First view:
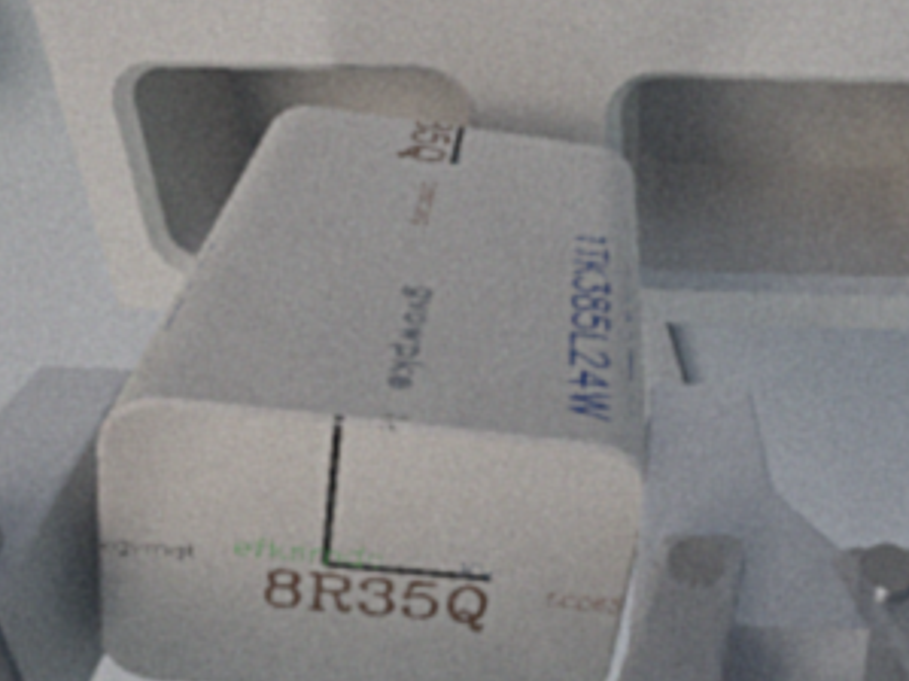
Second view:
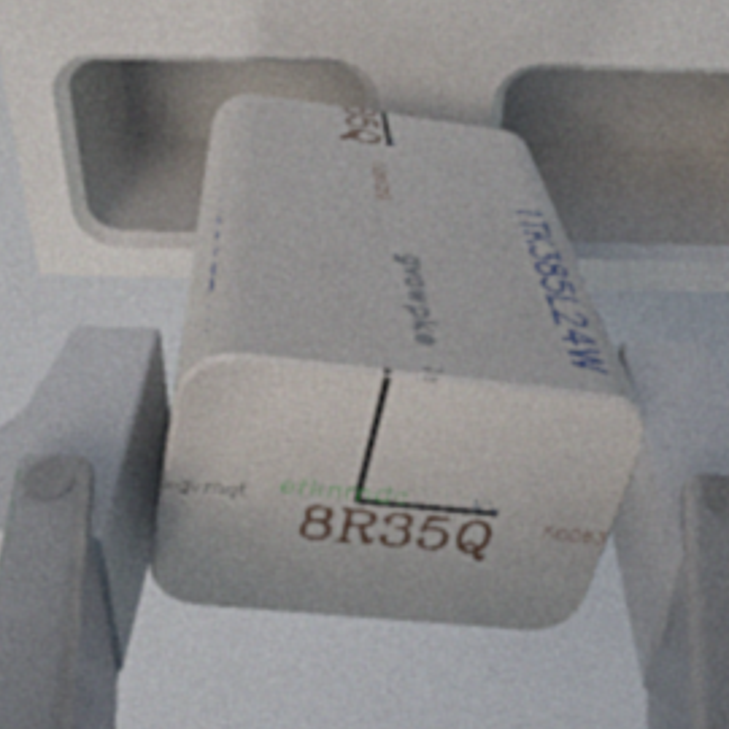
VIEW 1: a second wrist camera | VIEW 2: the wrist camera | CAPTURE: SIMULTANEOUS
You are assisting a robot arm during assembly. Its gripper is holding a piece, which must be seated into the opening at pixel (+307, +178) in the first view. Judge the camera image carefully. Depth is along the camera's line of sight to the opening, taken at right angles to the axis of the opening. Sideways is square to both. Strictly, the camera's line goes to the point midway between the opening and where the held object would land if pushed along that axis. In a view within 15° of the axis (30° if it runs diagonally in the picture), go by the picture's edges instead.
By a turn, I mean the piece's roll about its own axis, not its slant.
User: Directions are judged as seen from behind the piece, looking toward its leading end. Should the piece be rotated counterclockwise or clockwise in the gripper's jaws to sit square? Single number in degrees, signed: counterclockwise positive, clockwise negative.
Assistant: 10.3
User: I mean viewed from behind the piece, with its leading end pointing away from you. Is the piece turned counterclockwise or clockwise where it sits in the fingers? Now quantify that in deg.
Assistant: 10.3 degrees clockwise
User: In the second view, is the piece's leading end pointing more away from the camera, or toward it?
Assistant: away
